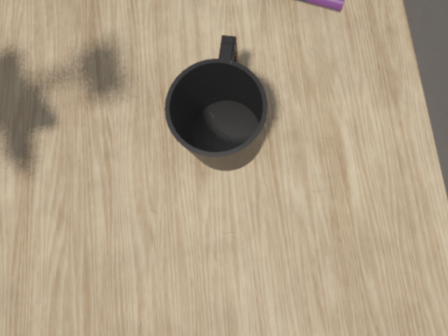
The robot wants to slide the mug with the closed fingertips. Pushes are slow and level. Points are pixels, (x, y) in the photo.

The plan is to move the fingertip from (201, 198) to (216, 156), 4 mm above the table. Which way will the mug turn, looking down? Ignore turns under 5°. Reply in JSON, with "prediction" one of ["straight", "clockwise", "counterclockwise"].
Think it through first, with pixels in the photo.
In the photo, it goes mostly up.
The center of mass is at (223, 117). Projected to the push's height, it's at (226, 127).
The push's line passes through the center of mass.
Pushing up, through the center of mass, slides it with almost no turn.
Answer: {"prediction": "straight"}
